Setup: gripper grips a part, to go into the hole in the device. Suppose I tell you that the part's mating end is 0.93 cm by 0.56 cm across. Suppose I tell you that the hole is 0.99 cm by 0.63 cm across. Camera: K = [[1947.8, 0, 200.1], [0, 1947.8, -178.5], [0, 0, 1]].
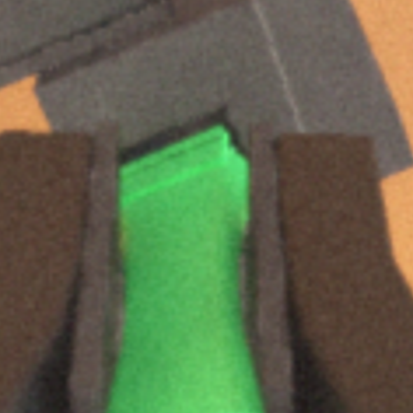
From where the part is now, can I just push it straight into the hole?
Yes. It's lined up and straight, so push it straight in.
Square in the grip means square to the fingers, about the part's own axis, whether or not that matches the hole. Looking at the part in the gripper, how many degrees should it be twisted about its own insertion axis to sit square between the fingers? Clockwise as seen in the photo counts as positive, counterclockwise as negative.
24°
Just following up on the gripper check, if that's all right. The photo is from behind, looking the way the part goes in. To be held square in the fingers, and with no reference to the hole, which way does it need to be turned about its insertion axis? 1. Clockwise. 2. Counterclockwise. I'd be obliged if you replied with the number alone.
1
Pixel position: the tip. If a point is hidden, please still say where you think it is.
[183, 169]
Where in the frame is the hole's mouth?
[184, 163]
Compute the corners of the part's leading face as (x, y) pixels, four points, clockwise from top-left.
[133, 162], [212, 129], [234, 175], [154, 208]
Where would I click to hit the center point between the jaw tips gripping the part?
[183, 220]
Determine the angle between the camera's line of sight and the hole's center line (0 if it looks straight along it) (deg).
19
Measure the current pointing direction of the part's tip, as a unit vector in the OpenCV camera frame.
[0.00, -0.17, 0.99]
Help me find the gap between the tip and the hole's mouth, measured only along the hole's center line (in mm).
1.6
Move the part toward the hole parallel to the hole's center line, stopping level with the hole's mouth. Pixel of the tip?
[183, 162]
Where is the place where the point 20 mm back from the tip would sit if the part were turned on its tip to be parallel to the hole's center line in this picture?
[182, 260]
